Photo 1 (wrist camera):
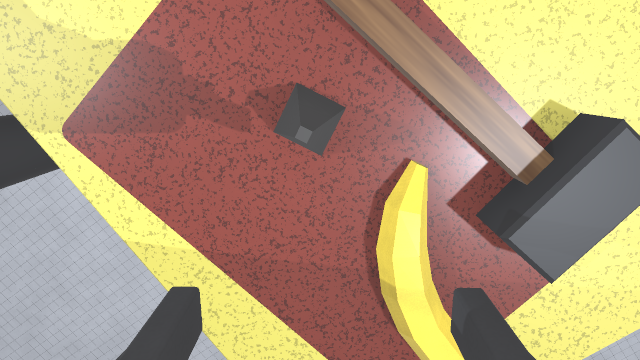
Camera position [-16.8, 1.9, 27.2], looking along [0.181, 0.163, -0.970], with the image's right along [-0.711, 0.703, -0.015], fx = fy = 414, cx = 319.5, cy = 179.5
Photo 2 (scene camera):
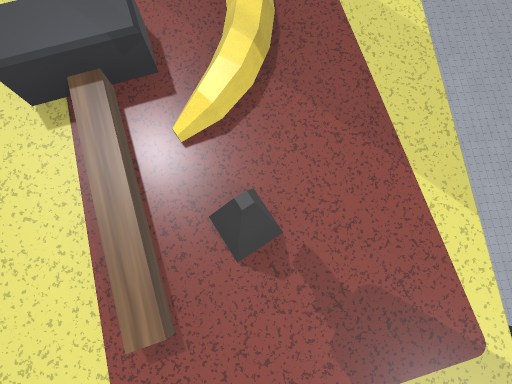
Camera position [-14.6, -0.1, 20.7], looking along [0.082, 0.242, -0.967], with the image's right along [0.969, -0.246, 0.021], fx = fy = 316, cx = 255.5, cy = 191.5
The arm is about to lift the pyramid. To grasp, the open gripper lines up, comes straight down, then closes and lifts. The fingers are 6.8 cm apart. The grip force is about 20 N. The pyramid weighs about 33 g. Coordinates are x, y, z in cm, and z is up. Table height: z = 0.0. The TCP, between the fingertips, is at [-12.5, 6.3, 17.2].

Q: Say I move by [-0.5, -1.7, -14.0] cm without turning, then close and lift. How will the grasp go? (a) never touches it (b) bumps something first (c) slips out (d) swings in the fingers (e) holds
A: c

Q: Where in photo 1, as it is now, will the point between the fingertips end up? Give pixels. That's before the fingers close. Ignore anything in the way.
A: [311, 156]

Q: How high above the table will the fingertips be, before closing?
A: 3.2 cm
